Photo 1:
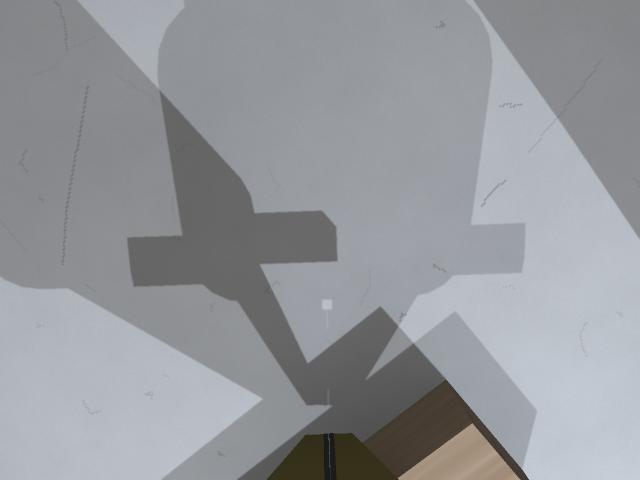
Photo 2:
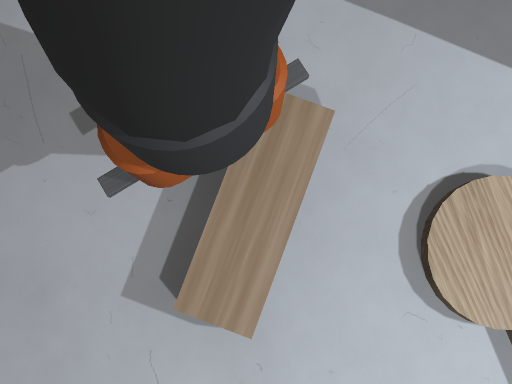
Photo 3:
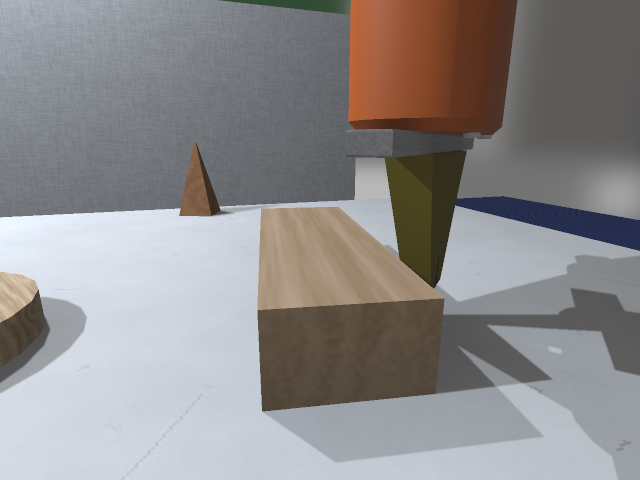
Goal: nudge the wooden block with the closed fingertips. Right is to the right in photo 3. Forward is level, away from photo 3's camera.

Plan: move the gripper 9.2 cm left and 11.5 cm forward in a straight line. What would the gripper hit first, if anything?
The wooden block
